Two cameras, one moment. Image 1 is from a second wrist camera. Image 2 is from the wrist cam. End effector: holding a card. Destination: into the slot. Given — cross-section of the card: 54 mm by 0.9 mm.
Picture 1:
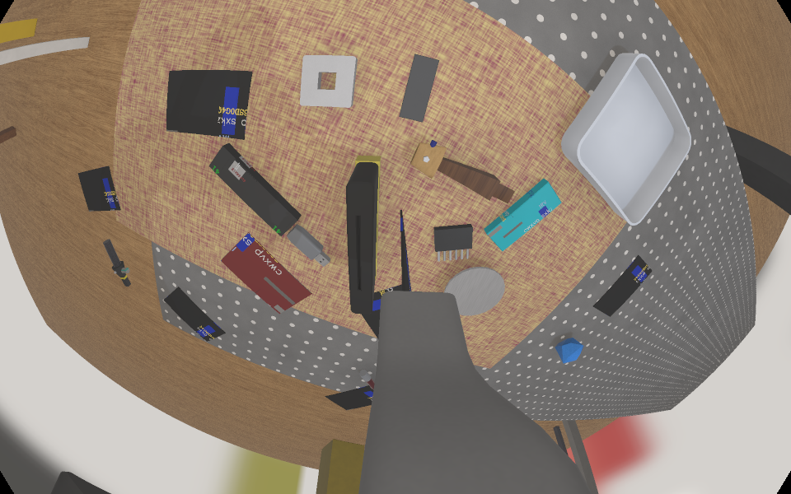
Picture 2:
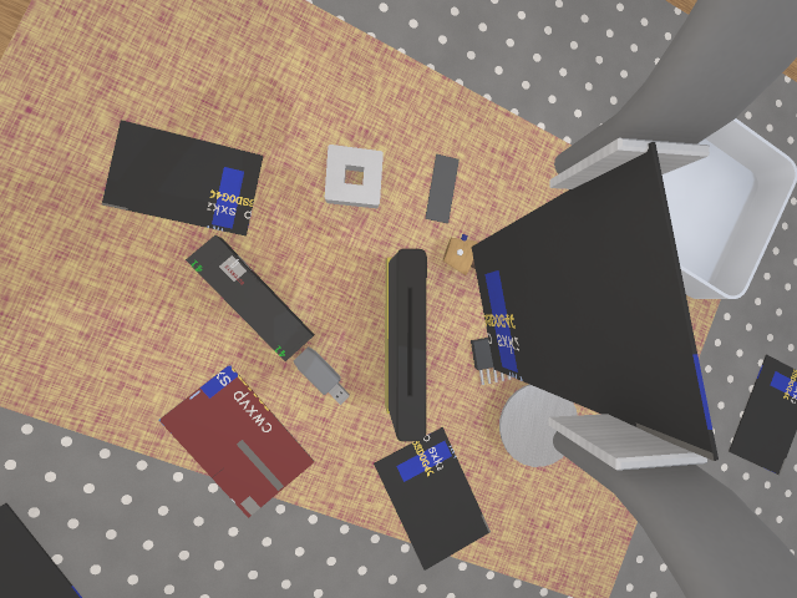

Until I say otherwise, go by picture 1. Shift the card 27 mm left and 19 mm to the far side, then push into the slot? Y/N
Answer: No. Swing the card's tail end 3° to the far side, pivoting on its leading end. Roll it 10° clockwise, as seen from its tail end. Then make that move, and guide it straight in.

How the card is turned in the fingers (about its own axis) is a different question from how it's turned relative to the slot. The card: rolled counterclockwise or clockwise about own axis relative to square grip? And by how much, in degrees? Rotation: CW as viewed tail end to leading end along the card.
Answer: counterclockwise, 10°
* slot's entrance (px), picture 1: (358, 256)
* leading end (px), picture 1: (407, 260)
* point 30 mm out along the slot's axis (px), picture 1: (352, 288)
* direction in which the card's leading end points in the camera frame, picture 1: [0.01, -0.49, 0.87]
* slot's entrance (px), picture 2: (409, 342)
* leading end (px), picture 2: (483, 307)
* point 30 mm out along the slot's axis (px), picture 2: (422, 351)
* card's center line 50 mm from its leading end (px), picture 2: (553, 304)
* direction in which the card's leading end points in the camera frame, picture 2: [-0.13, 0.04, 0.99]
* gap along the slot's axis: 28 mm
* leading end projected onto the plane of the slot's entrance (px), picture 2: (461, 306)
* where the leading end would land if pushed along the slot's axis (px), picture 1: (405, 232)
